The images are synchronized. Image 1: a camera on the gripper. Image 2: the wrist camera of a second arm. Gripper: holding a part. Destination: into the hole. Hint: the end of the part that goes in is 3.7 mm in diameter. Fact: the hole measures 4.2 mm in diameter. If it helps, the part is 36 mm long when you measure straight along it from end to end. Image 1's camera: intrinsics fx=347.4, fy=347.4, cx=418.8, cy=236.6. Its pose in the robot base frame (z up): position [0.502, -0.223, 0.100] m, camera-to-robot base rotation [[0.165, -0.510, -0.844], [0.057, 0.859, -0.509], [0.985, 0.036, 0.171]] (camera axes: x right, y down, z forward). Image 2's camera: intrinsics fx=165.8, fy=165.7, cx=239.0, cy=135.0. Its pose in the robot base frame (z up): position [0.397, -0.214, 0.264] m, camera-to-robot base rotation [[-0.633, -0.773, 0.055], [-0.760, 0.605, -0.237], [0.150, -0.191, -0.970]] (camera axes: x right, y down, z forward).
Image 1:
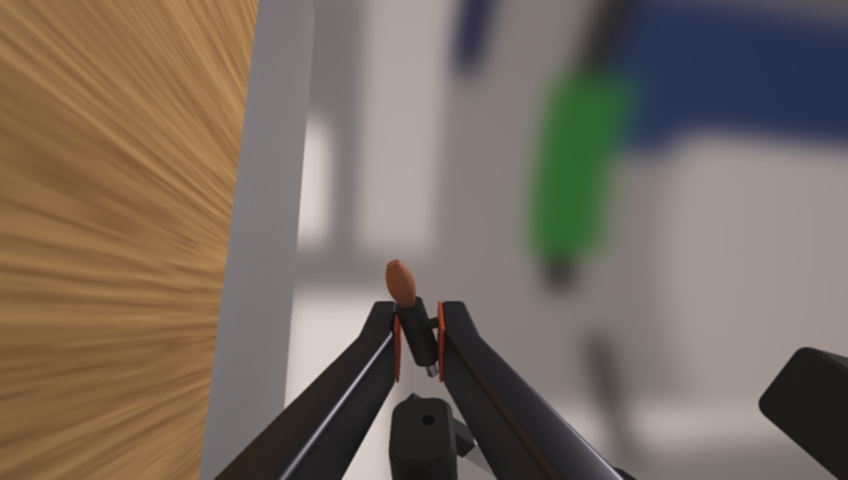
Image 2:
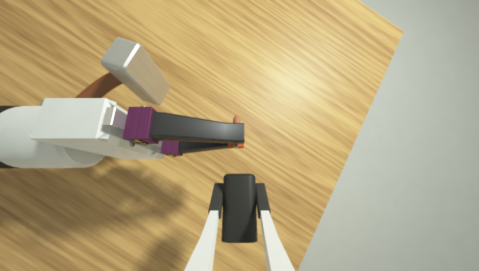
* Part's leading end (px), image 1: [433, 372]
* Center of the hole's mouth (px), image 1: [428, 420]
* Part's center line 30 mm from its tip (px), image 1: [400, 283]
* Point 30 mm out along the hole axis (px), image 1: [421, 341]
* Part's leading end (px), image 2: [236, 147]
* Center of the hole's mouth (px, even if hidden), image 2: [241, 174]
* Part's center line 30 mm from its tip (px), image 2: [236, 120]
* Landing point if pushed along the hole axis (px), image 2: [235, 174]
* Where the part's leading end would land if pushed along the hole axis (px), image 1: [437, 432]

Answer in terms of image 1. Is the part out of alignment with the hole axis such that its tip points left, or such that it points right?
Right

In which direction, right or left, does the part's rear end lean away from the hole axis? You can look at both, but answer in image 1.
Left

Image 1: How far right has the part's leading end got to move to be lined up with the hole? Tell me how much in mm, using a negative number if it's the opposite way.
-2.7

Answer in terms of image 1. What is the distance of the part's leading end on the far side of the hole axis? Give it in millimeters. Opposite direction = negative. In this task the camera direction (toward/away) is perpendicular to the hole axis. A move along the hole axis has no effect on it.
-5.0

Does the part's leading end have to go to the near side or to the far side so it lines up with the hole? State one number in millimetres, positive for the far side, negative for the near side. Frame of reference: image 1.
5.0
